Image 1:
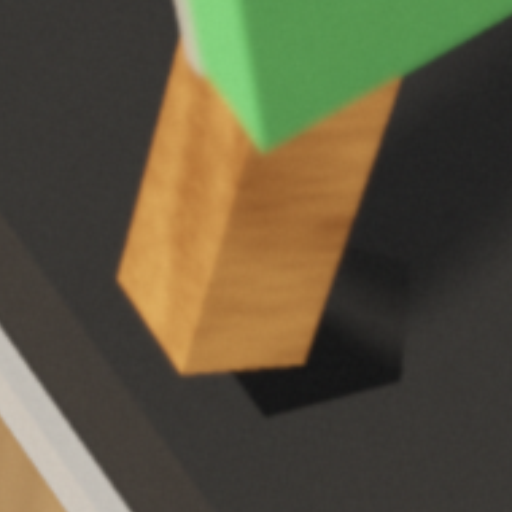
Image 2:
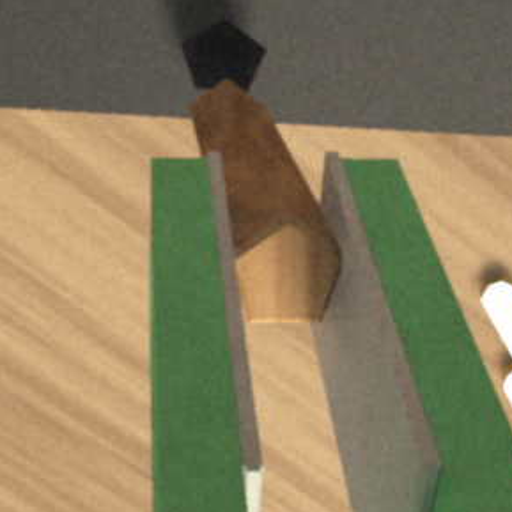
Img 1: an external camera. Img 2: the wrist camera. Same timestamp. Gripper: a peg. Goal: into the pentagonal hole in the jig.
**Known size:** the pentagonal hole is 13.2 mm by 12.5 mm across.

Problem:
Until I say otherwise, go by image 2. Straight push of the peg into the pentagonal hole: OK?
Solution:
No. Tilt the peg's back end 7 degrees left and 17 degrees farther from the camera, pivoting on its tip. Shift the peg 5.2 mm closer to the camera. Then slide it straight in.

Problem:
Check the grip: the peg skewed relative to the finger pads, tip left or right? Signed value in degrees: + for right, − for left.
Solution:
-1
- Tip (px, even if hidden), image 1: (221, 304)
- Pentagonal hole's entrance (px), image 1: (310, 321)
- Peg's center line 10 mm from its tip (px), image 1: (253, 197)
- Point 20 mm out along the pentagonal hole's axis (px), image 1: (264, 124)
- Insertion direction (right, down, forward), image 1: [0.03, 0.48, 0.88]
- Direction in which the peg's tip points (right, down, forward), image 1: [-0.28, 0.53, 0.80]
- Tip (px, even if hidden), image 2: (225, 116)
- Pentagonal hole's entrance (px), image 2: (223, 59)
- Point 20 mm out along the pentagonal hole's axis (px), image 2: (221, 136)
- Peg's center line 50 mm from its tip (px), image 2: (287, 276)
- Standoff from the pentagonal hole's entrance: 7.6 mm
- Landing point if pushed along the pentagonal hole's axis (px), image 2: (226, 88)
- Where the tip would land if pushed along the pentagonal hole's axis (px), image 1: (240, 374)
